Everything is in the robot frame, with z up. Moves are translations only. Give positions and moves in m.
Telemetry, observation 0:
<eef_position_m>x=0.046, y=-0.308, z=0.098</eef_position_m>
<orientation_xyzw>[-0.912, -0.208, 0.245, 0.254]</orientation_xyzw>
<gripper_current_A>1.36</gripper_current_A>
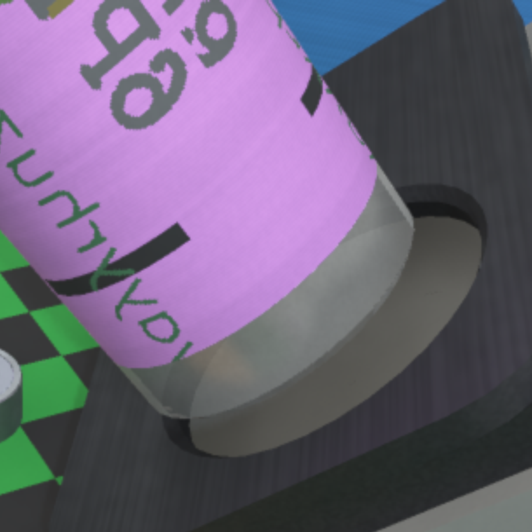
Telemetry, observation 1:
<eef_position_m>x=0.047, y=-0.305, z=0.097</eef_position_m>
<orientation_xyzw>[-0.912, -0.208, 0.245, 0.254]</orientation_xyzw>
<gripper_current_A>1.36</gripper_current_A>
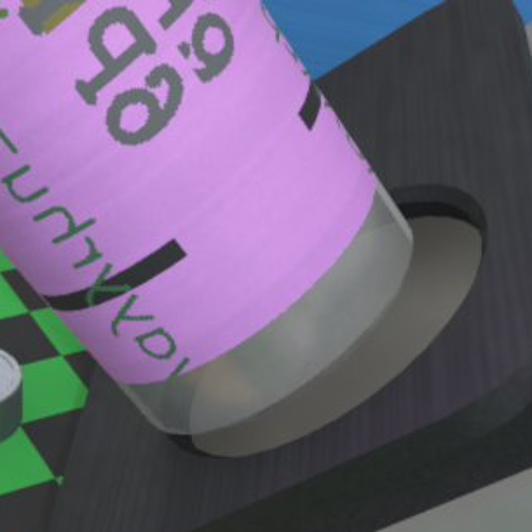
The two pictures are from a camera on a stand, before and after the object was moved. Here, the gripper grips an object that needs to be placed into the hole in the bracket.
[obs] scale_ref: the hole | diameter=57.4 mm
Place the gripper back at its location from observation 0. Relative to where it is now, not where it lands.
x=-0.001, y=-0.003, z=0.001

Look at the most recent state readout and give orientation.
[-0.912, -0.208, 0.245, 0.254]
